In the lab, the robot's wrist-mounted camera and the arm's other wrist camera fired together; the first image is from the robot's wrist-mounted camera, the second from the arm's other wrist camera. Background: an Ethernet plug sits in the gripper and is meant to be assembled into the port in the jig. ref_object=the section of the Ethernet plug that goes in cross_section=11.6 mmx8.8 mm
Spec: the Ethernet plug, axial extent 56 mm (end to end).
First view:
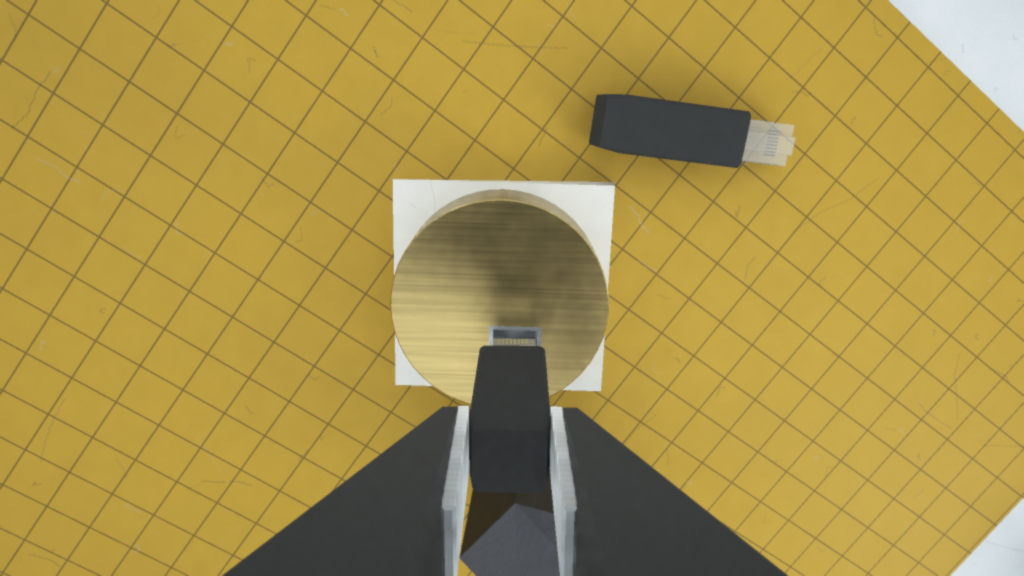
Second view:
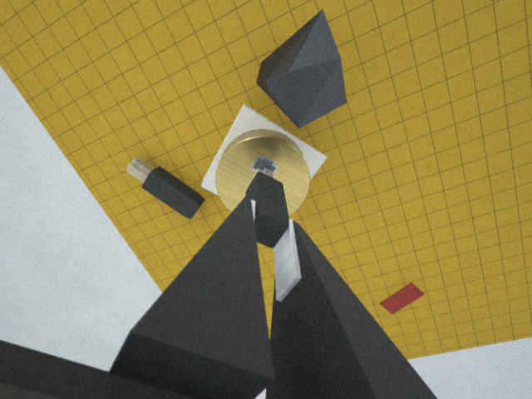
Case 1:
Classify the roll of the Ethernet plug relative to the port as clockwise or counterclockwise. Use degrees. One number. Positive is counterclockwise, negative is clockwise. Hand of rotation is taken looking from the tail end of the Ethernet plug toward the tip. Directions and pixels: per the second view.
+1
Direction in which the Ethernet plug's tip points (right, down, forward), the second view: [-0.02, -0.46, 0.89]
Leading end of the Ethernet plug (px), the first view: (512, 350)
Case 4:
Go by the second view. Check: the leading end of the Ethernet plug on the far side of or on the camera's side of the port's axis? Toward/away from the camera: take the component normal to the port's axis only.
Far side
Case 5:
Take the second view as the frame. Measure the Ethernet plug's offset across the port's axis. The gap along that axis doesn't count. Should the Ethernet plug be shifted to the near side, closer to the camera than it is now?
Yes
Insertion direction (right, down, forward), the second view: [-0.01, -0.47, 0.88]
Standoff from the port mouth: 11 mm
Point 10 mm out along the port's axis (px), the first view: (514, 355)
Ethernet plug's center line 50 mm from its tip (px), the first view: (509, 445)
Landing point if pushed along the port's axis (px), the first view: (513, 336)
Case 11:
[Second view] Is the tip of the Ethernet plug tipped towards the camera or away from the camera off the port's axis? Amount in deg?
0°
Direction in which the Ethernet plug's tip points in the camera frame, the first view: [0.02, -0.28, 0.96]
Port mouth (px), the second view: (264, 167)
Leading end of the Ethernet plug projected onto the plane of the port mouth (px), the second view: (263, 170)
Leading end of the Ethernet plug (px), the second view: (263, 177)
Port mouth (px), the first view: (514, 342)
